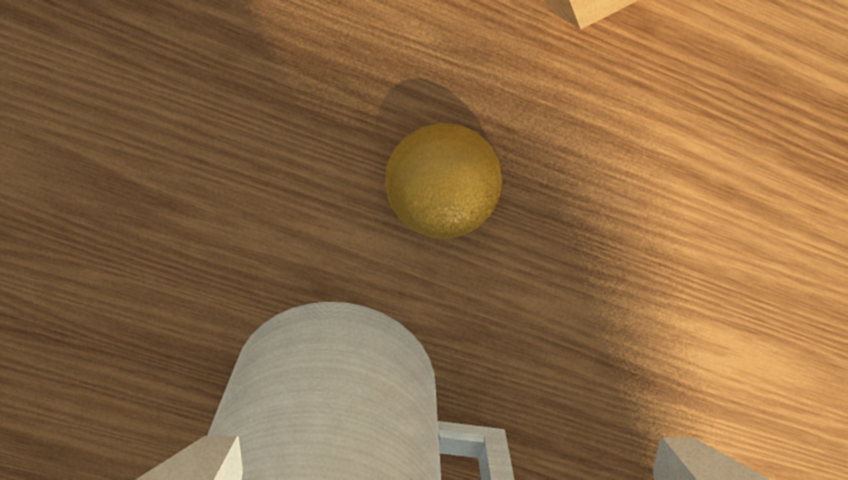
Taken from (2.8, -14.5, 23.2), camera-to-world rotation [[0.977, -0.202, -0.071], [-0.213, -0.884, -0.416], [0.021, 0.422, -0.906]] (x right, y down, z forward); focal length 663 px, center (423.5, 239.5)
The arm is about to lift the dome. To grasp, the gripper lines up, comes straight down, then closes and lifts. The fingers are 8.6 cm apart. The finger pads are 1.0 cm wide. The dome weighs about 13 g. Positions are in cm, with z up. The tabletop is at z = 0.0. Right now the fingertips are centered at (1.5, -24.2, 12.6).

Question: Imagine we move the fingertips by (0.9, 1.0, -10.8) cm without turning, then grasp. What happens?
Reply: It slips out of the fingers as they lift.

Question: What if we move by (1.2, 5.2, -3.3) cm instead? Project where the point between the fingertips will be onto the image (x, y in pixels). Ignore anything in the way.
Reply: (449, 154)

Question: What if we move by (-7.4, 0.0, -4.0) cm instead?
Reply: (170, 398)

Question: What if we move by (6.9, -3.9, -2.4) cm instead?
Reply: (739, 454)
